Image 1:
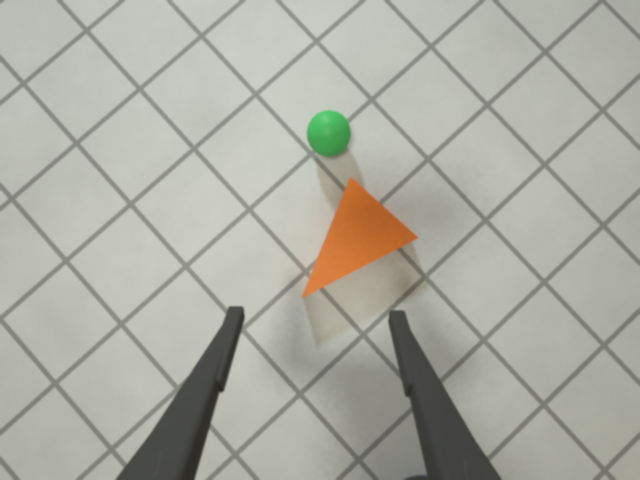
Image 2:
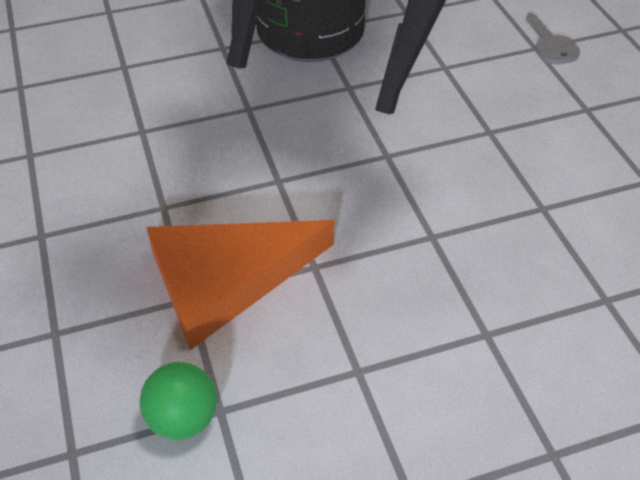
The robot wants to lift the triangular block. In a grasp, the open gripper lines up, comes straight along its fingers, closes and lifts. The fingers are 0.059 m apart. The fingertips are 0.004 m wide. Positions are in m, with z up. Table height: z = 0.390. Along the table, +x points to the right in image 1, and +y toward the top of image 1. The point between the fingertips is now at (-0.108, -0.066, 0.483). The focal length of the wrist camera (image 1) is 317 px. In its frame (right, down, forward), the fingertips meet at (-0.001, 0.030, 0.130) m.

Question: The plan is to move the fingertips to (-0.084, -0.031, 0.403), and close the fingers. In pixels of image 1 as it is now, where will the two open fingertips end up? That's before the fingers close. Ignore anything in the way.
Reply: (310, 238) and (398, 240)

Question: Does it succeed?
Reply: No.

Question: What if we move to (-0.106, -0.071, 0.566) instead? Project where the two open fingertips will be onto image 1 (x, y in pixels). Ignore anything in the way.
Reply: (131, 440) and (524, 449)

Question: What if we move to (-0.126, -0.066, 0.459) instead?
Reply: (219, 303) and (341, 306)
